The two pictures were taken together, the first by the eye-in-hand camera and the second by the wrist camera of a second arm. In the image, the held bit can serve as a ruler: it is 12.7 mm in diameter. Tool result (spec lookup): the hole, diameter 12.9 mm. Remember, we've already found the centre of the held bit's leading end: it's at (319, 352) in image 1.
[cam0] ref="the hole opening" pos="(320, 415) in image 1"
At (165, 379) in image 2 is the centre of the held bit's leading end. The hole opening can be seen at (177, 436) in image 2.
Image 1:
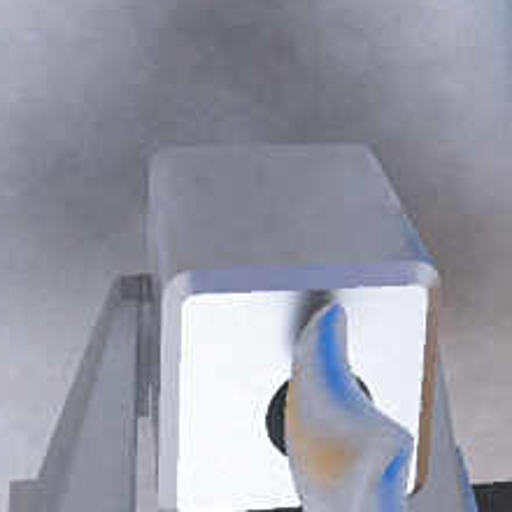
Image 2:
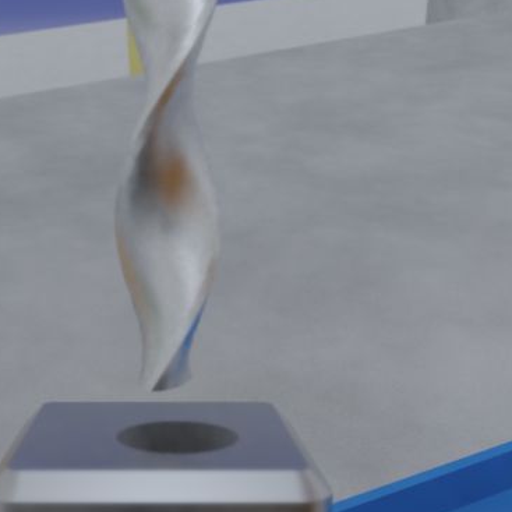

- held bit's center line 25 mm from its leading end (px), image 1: (359, 476)
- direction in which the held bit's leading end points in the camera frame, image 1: [-0.28, -0.28, 0.92]
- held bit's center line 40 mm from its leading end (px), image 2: (169, 40)
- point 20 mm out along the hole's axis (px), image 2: (177, 247)
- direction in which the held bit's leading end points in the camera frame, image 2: [-0.01, 1.00, 0.01]
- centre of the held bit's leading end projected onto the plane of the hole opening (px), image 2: (165, 412)
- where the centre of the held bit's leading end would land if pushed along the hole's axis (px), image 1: (314, 336)

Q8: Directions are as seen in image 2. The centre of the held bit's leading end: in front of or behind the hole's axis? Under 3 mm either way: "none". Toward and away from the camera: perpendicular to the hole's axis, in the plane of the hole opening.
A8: behind

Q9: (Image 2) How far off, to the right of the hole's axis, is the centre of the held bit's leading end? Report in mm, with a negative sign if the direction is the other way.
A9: -1.3

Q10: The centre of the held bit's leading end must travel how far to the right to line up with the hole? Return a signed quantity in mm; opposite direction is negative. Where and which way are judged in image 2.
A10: 1.3

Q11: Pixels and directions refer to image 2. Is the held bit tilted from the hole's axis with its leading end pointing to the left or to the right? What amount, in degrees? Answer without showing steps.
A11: left, 1 degree

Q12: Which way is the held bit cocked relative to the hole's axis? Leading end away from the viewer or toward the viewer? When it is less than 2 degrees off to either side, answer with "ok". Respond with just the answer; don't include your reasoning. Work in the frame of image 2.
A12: ok
